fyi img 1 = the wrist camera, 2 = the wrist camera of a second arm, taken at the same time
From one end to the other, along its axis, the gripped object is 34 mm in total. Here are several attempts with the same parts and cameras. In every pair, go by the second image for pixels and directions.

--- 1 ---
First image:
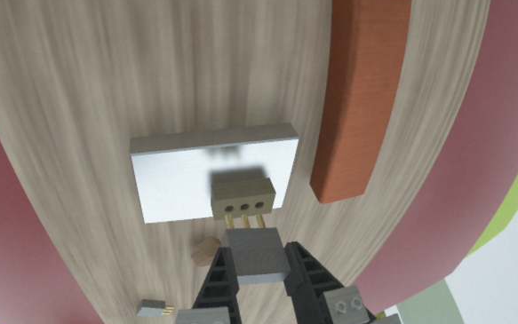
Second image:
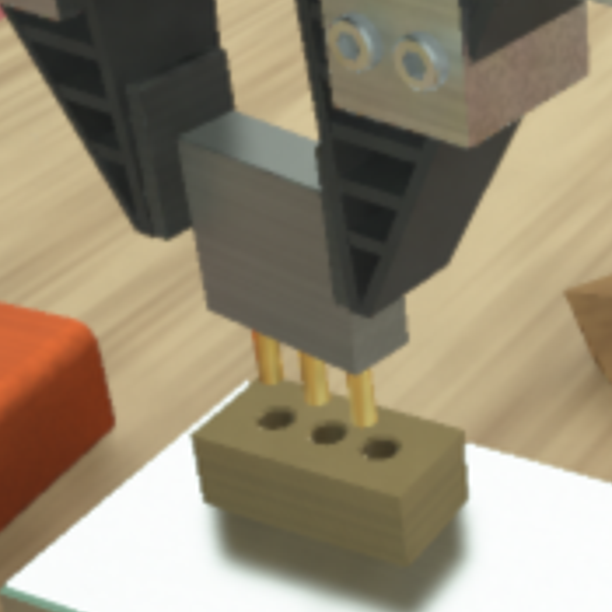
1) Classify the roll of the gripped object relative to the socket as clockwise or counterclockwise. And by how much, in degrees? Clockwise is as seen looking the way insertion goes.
Clockwise, 11°

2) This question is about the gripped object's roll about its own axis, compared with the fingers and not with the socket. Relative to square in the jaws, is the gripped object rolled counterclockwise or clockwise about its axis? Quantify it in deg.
Clockwise, 3°

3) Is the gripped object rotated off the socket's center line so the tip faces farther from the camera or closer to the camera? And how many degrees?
0°

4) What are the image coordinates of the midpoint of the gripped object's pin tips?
[317, 398]

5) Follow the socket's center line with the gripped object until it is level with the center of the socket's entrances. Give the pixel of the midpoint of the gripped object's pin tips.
[326, 460]

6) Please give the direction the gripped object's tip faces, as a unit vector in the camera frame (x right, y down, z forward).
[-0.02, 0.82, 0.58]

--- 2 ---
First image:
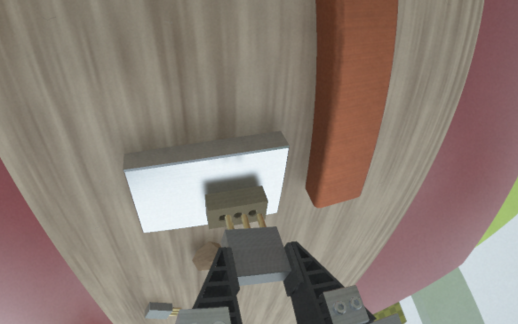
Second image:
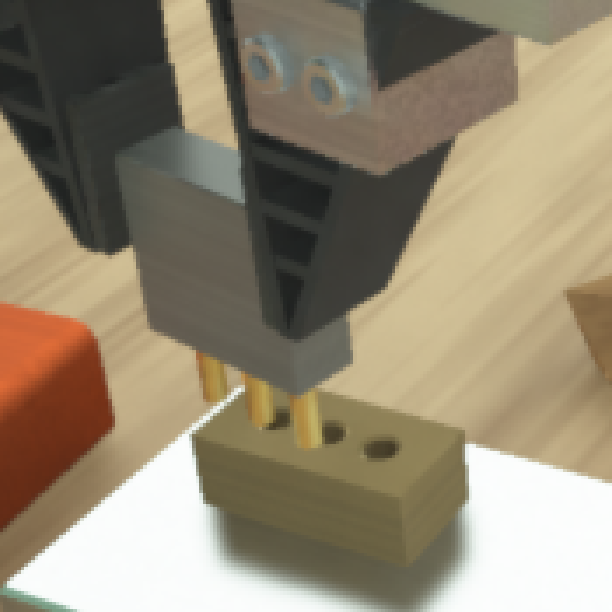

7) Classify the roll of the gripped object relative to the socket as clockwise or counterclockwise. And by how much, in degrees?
Clockwise, 11°

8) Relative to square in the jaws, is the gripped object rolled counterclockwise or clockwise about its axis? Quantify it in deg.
0°

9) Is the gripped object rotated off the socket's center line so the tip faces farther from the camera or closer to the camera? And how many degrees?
0°

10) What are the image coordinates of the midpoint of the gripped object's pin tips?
[262, 418]

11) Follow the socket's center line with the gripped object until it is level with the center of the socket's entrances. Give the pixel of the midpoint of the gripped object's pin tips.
[272, 481]

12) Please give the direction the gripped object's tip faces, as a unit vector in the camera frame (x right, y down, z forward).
[-0.02, 0.82, 0.58]

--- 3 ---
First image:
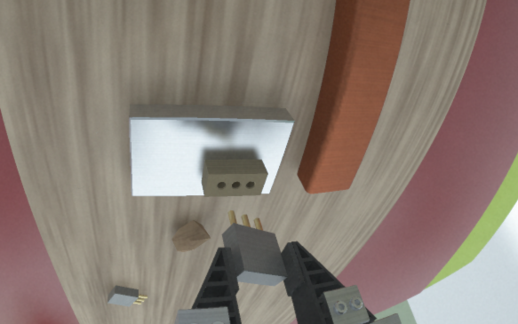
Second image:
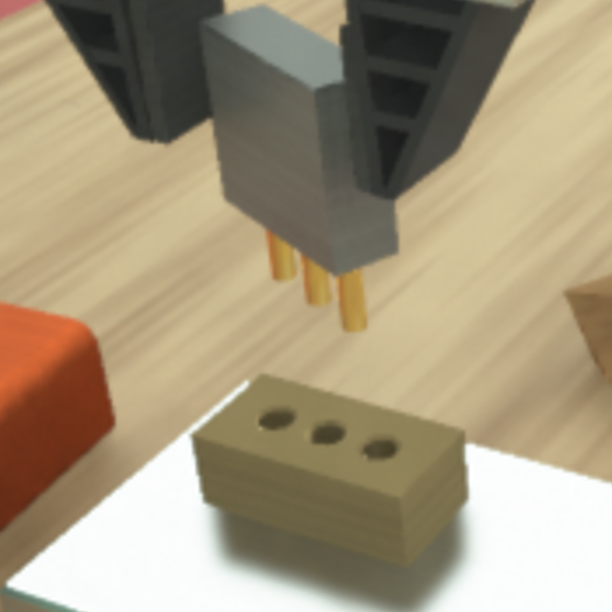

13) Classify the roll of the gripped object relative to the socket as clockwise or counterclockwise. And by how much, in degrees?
Clockwise, 23°

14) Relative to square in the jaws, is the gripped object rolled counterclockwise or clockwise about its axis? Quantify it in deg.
Clockwise, 23°

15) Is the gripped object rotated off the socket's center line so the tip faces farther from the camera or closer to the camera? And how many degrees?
0°

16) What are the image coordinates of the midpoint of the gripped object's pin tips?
[318, 300]

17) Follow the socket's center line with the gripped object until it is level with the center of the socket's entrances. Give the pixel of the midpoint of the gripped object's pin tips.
[335, 424]

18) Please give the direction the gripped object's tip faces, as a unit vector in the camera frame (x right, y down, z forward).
[-0.03, 0.82, 0.57]

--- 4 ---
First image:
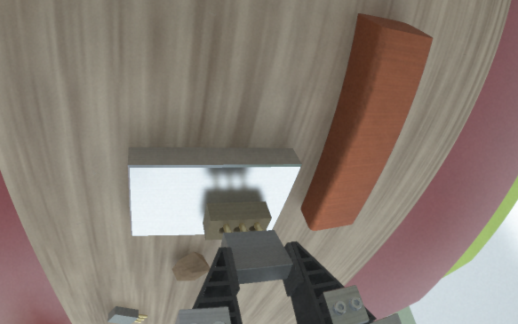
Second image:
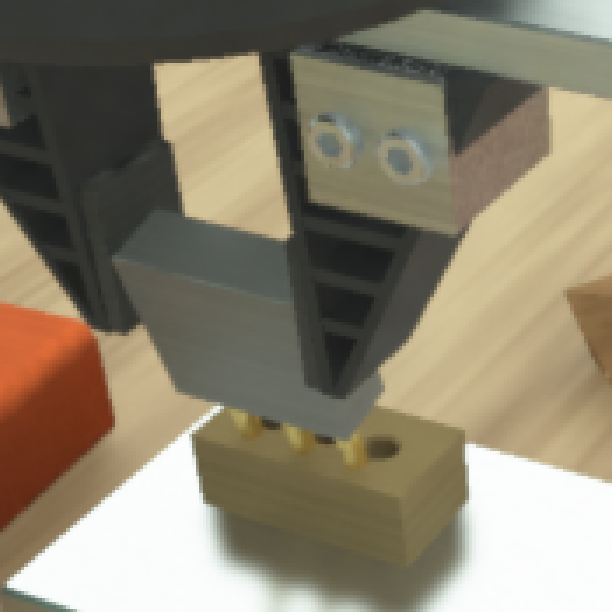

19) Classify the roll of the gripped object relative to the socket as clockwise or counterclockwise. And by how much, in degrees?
0°

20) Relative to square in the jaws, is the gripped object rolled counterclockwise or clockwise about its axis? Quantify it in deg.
0°

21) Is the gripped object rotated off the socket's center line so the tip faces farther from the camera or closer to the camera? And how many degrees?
Farther, 12°

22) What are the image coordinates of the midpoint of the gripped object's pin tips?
[303, 445]

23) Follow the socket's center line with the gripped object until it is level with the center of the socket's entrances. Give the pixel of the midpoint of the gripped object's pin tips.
[305, 452]

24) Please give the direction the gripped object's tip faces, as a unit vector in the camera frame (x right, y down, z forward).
[0.08, 0.65, 0.76]

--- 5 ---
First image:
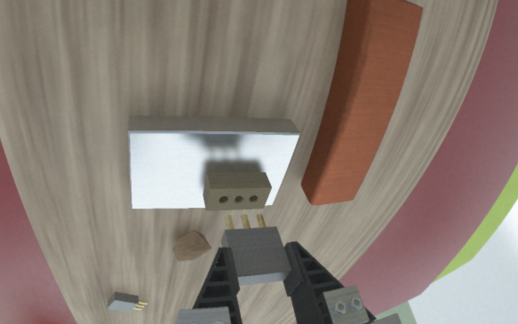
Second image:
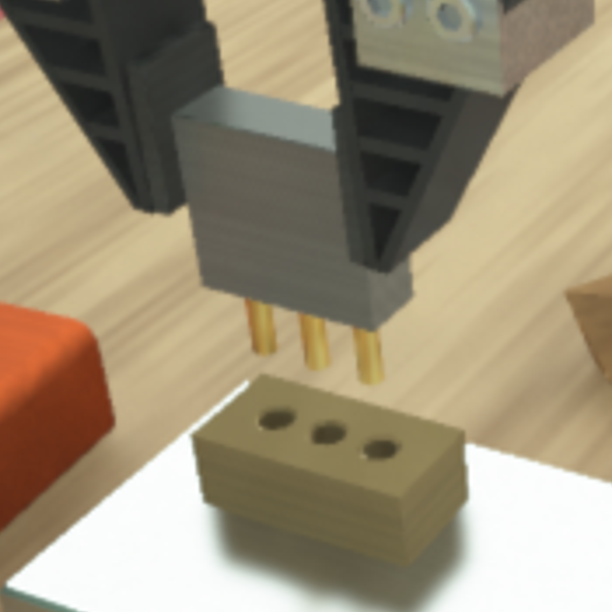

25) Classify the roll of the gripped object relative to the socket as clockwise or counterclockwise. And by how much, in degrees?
0°

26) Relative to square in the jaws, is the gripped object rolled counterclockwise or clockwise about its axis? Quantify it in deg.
0°

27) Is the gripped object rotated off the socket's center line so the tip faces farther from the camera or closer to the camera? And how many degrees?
0°

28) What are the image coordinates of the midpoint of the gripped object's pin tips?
[317, 363]

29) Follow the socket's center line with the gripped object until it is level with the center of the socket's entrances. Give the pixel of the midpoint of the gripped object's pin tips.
[327, 432]

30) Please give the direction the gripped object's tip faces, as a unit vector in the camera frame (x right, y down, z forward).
[-0.02, 0.82, 0.58]

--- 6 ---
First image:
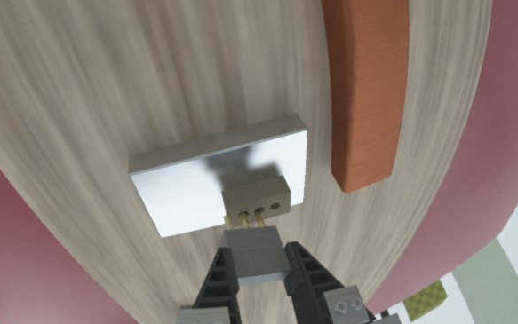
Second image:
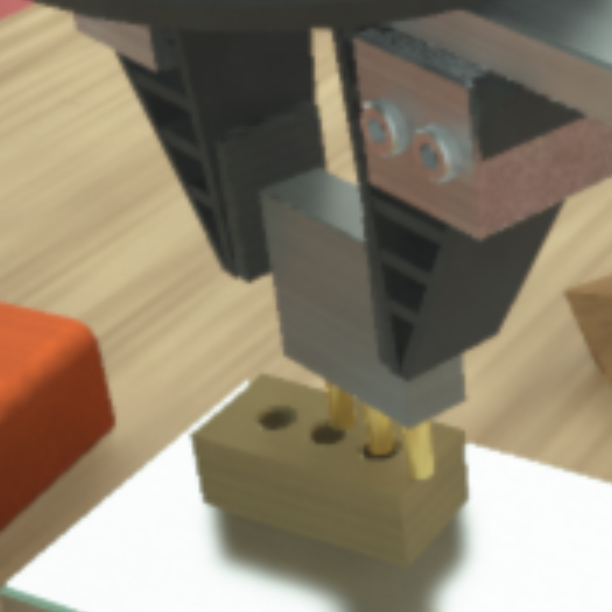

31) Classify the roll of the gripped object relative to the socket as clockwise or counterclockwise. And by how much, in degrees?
Clockwise, 19°

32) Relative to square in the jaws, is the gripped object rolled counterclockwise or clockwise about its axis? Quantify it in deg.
0°

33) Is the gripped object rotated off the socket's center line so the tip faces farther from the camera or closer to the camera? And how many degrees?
Closer, 2°

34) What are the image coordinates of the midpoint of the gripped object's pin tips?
[381, 447]

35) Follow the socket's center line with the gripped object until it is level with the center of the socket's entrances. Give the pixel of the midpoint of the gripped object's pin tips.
[382, 450]

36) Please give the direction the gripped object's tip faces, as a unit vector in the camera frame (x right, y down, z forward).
[-0.02, 0.84, 0.55]
